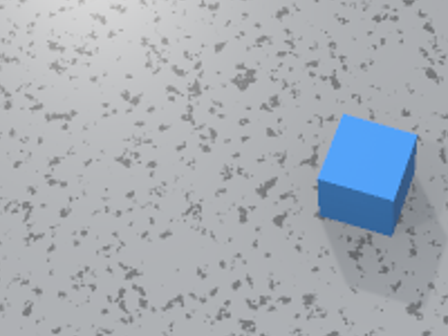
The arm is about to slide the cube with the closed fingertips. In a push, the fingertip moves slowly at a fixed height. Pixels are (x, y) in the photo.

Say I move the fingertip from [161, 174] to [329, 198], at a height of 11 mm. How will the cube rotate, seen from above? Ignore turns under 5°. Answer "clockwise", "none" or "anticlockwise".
anticlockwise
